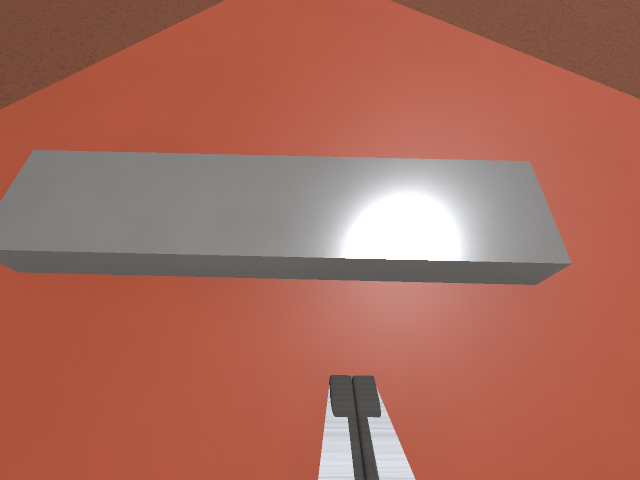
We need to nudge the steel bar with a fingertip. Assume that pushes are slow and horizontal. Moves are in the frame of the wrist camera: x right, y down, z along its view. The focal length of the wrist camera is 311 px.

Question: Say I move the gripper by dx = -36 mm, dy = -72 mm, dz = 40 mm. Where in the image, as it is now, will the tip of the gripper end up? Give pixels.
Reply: [257, 174]

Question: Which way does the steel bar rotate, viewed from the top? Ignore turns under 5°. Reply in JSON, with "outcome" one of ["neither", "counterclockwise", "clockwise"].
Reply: {"outcome": "neither"}
